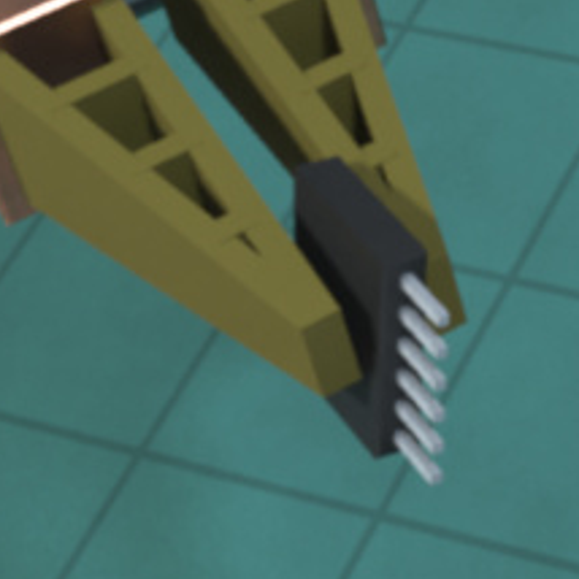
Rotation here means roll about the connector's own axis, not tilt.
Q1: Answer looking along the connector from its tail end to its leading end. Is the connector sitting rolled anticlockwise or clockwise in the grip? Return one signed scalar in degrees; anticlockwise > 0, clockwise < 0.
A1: 17
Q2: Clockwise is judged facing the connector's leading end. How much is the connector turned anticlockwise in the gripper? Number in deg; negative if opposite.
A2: -17
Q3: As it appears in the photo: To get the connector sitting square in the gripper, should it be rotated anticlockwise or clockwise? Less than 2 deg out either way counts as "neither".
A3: anticlockwise
